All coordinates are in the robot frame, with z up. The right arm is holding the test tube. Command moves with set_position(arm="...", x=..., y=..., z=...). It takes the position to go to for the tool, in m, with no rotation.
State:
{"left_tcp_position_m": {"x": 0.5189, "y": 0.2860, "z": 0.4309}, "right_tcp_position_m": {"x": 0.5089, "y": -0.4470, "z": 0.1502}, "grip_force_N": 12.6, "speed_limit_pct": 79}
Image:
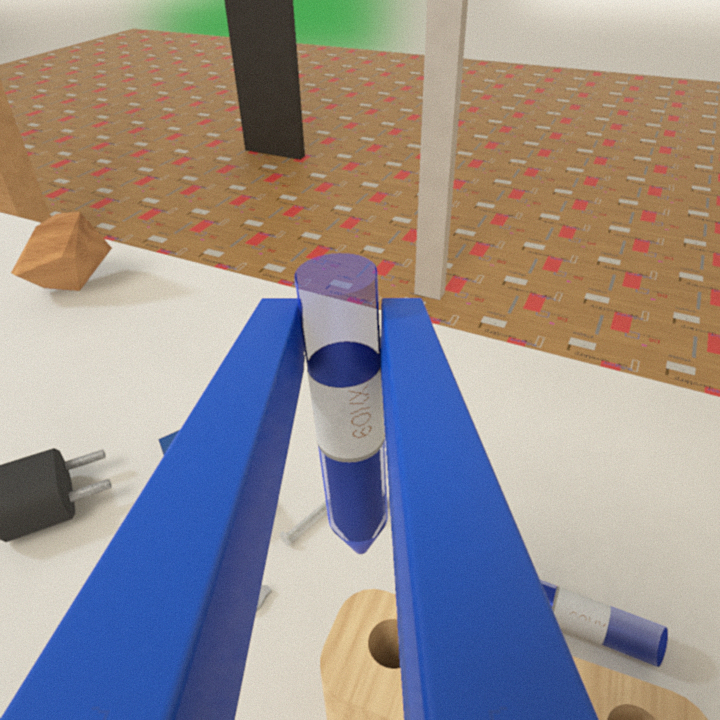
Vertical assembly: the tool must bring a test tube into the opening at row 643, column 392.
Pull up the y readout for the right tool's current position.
-0.4470 m
